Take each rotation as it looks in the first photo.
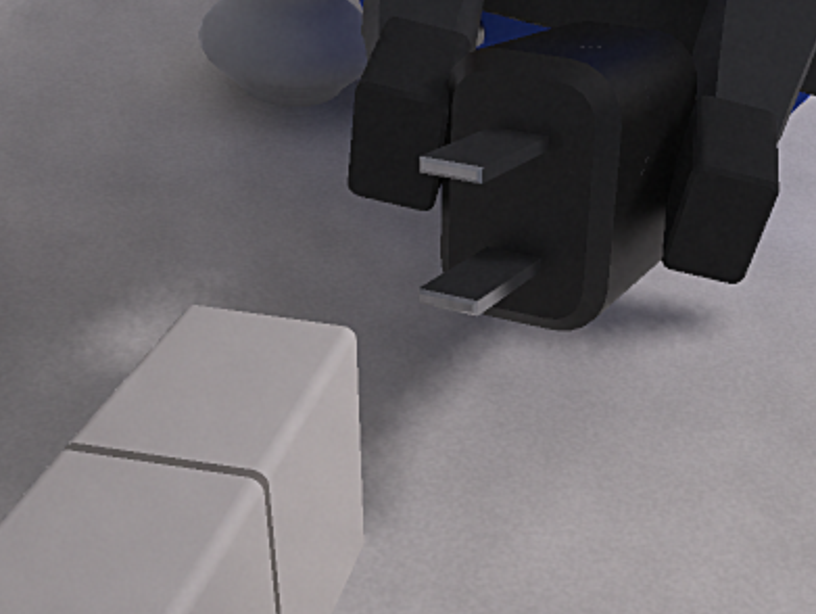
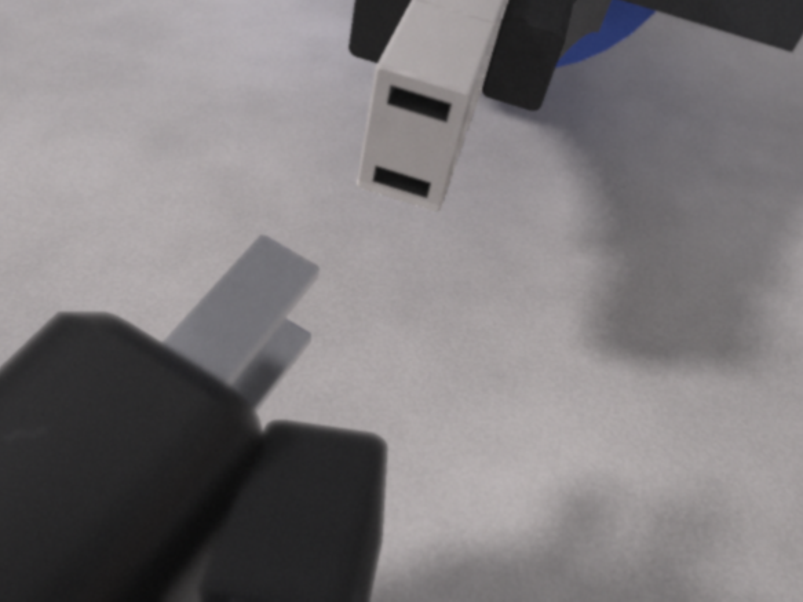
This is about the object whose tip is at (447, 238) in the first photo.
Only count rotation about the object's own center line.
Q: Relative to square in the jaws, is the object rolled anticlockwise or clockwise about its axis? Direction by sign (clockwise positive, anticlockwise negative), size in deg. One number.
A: -9.9
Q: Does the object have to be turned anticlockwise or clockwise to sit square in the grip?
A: Clockwise
